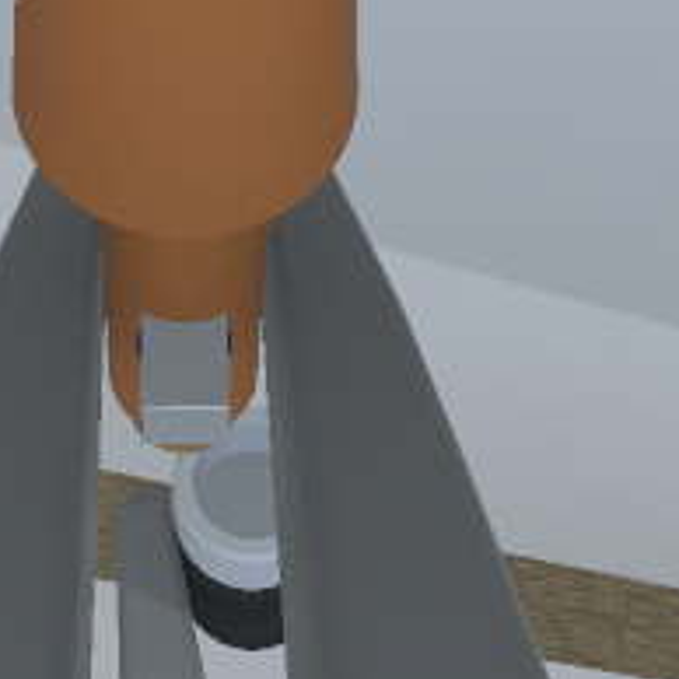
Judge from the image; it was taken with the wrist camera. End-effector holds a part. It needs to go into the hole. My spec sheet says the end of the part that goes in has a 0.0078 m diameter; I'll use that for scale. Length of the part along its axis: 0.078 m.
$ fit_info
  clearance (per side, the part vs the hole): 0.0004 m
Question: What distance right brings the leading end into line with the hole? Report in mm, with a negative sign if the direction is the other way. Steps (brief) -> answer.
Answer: Leading end at (183, 402), hole at (251, 480)
Gap along the axis ≈ 11.0 mm
Pushed straight in, it lands at (186, 459)
Its miss has a component of 64.0 px left
Scale that way ≈ 13.39 px/mm
Offset = 64.0 / 13.39 = 4.8 mm
Final answer: 4.8
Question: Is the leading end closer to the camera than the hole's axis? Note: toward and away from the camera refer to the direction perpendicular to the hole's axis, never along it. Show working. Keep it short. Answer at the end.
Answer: Leading end at (183, 402), hole at (251, 480)
Gap along the axis ≈ 11.0 mm
Pushed straight in, it lands at (186, 459)
Its miss has a component of 22.3 px farther from the camera
Scale that way ≈ 13.13 px/mm
Offset = 22.3 / 13.13 = 1.7 mm
Final answer: No
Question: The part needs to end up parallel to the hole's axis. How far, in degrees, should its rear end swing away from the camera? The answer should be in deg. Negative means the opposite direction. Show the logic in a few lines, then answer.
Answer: If it were straight, the part would be seen about 22° from end-on
It's seen about 25° from end-on
Its rear end leans 25 - 22 = 3° farther from the camera, so its leading end points closer to the camera
Final answer: -3
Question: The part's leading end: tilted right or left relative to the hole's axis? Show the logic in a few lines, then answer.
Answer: Leading end at (183, 402)
30 mm back along its center line: (184, 187)
If it were straight, that would be at (170, 207)
The difference has a component of 13.6 px right
At about 16.69 px/mm, that's 13.6 / 16.69 = 0.8 mm
Its rear end leans asin(0.8 / 30) = 2° that way, so its leading end points left
Final answer: Left
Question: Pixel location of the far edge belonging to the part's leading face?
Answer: (182, 351)
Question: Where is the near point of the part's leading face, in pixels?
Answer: (184, 455)
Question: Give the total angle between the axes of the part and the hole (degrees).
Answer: 3
